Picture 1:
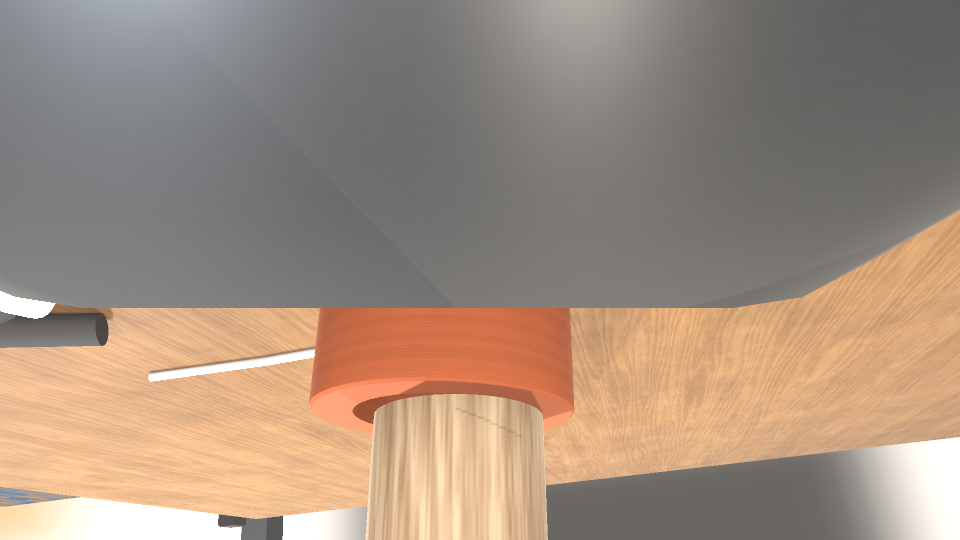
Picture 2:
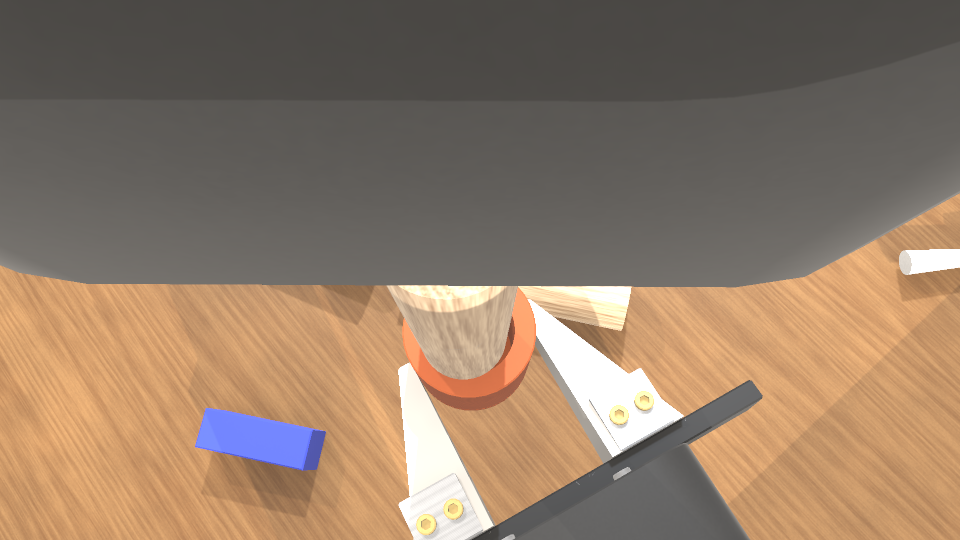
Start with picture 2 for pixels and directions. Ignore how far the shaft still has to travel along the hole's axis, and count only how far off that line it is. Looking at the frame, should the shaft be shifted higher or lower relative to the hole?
Higher
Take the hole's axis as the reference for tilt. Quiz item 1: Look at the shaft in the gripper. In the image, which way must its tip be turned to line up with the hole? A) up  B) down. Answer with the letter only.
B
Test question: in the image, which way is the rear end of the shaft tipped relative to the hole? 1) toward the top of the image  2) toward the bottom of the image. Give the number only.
2
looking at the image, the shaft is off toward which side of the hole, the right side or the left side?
the left side
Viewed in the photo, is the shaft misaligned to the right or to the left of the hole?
Left
